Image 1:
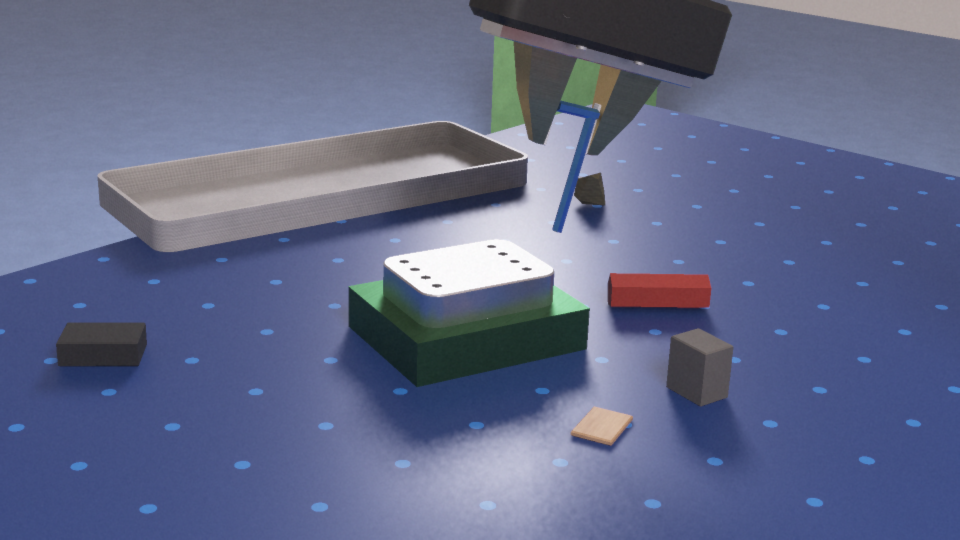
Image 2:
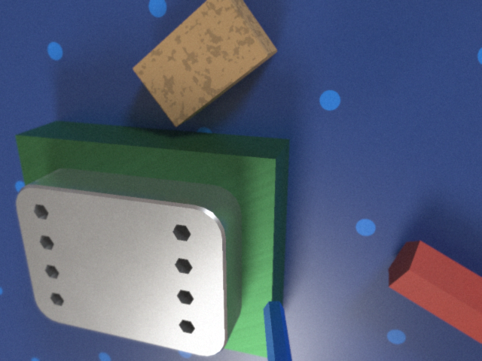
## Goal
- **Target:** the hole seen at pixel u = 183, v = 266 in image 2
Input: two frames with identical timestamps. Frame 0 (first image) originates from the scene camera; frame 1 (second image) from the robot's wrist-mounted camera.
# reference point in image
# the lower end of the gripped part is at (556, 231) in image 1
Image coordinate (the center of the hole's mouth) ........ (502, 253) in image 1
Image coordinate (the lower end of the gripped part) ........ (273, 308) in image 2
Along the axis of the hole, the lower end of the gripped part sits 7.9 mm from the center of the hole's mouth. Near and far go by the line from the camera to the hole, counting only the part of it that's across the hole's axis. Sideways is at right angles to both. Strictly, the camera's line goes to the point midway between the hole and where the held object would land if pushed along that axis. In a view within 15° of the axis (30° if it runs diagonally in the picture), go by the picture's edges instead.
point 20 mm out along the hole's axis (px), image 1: (504, 214)
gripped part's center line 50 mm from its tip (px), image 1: (586, 131)
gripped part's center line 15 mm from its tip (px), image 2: (278, 349)
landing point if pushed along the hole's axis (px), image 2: (280, 290)
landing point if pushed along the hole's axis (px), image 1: (555, 246)
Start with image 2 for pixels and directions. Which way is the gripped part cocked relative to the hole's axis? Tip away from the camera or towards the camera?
away
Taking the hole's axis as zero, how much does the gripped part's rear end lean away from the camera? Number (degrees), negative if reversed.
-9
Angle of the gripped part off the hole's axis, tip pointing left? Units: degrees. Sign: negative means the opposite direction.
+15
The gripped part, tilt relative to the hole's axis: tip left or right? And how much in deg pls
left, 15°
